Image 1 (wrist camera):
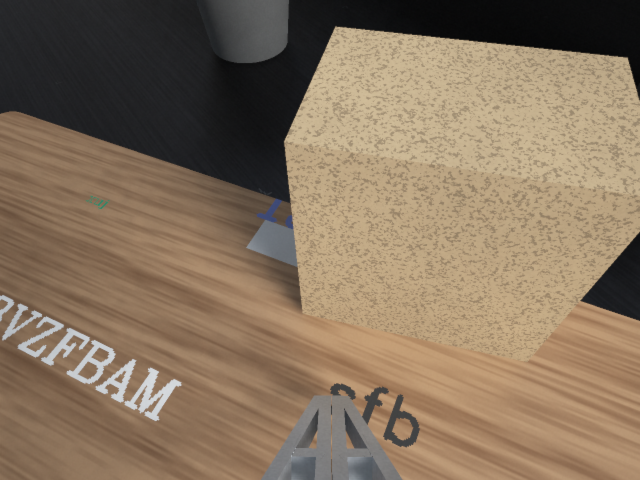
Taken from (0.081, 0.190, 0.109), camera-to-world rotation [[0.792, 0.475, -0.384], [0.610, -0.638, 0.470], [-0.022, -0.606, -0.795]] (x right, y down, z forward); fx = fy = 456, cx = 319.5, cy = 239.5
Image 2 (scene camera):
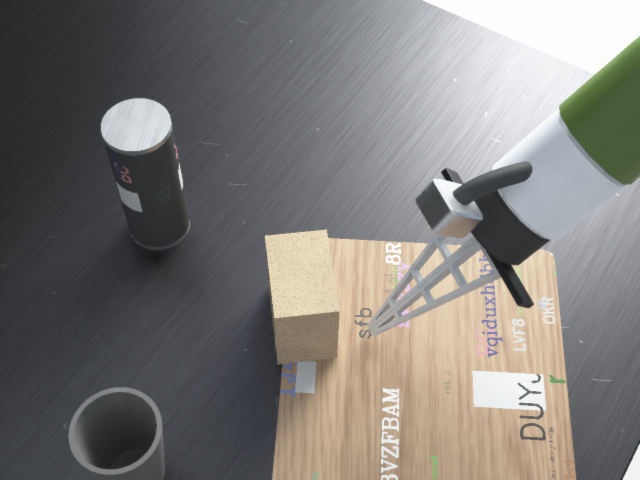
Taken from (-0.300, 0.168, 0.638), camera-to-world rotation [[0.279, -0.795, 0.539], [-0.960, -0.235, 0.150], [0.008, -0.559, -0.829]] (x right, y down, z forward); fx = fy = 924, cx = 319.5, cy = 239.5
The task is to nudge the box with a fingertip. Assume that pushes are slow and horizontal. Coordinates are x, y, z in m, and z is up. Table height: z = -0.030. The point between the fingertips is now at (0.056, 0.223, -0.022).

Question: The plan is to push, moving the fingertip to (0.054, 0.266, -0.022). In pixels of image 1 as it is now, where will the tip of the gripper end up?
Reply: (402, 295)

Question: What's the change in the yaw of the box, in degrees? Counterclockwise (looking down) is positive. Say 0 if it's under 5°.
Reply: 0

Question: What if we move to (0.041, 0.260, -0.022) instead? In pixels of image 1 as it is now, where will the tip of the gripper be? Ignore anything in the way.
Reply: (362, 287)

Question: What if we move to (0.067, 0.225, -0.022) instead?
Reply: (369, 421)
